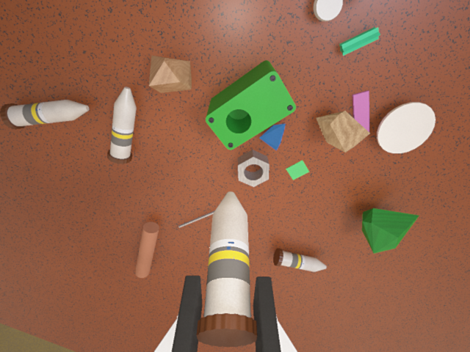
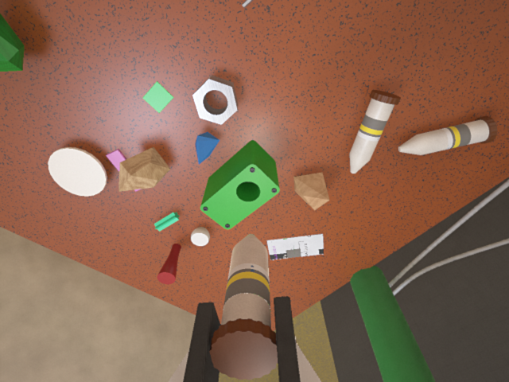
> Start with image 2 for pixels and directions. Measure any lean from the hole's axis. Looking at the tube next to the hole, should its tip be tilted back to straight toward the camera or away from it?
Its tip should be tilted back toward the camera.
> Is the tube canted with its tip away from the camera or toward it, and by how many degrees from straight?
Tip away from the camera, 10°
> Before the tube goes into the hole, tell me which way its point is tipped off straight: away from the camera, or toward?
Away
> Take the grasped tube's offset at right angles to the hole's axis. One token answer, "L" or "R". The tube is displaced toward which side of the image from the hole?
R
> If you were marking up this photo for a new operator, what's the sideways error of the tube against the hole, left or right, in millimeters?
Right, 3.1 mm
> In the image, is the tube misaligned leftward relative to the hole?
No
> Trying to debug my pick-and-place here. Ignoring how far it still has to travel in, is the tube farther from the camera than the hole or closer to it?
Closer
